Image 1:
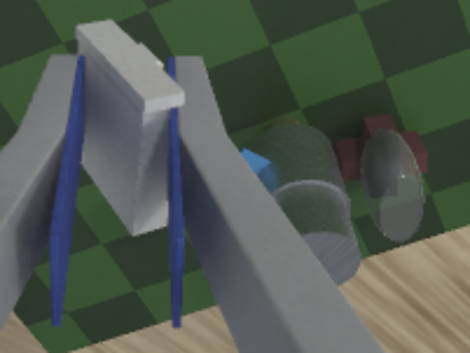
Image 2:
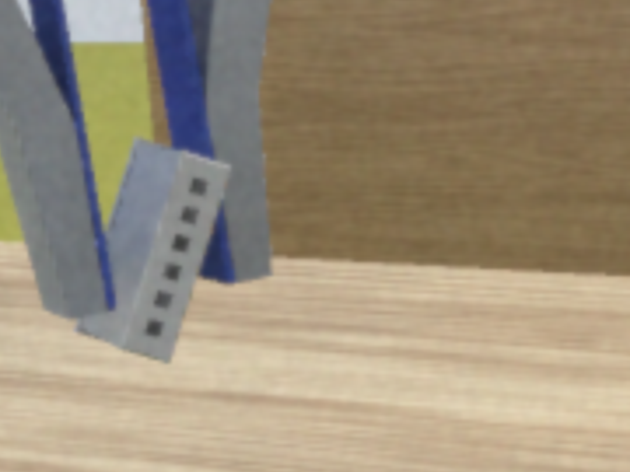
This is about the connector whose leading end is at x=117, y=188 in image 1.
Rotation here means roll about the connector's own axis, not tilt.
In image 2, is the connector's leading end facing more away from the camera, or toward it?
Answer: Toward

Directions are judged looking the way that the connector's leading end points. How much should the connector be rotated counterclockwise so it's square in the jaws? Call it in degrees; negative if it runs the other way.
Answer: -28

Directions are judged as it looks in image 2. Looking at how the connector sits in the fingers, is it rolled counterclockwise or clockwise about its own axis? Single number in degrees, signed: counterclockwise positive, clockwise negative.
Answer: -28
